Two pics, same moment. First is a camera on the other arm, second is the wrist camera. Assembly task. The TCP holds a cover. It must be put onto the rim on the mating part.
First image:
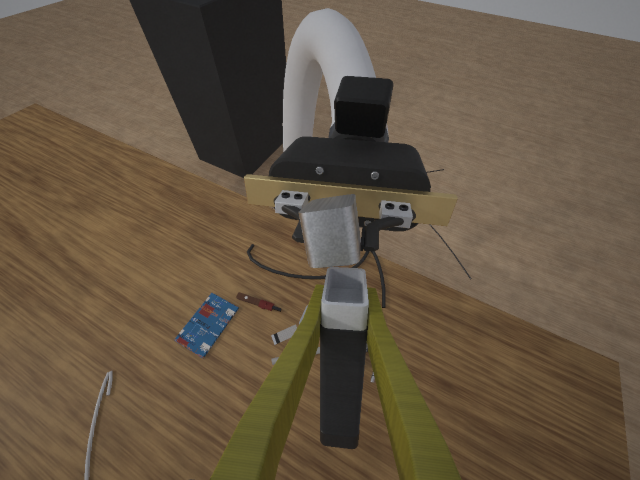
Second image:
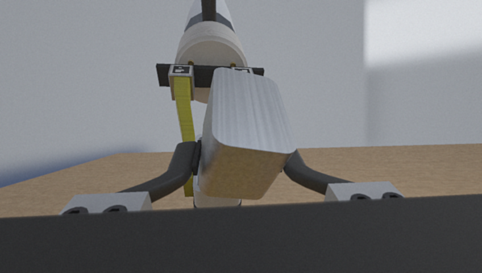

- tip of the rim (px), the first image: [345, 284]
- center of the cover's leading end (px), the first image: [337, 251]
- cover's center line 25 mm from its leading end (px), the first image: [329, 203]
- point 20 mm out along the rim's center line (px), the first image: [347, 246]
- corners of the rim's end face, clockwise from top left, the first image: [327, 266], [365, 268], [369, 307], [320, 303]
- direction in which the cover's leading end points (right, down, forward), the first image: [0.16, 0.95, 0.28]
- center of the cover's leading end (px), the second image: [231, 154]
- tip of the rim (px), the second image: [217, 158]
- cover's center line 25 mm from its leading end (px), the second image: [250, 104]
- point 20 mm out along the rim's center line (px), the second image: [218, 124]
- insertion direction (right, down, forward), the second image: [-0.10, 0.74, 0.66]
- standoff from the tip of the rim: 12.7 mm
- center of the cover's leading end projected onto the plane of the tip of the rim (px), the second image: [229, 174]
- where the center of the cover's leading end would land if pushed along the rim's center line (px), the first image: [336, 273]
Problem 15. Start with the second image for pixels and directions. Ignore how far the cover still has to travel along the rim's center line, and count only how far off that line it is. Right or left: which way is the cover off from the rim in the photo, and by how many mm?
Right, 5.9 mm
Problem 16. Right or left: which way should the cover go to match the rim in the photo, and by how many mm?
Left, 5.9 mm
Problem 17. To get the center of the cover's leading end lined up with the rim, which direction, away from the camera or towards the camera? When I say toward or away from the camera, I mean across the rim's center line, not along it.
away
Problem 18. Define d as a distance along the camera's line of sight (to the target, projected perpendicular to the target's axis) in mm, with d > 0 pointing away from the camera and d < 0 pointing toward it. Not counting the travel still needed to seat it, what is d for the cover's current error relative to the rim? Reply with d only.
-9.2
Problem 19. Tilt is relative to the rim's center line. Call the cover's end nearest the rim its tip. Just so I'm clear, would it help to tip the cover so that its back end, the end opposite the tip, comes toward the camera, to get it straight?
No
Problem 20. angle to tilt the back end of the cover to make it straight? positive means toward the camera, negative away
-3°
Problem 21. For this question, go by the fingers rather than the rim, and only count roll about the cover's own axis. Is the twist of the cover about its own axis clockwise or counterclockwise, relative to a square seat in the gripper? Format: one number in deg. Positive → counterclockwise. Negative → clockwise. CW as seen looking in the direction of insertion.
0
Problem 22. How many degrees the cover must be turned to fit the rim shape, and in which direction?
2° counterclockwise
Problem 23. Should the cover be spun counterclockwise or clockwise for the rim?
Counterclockwise
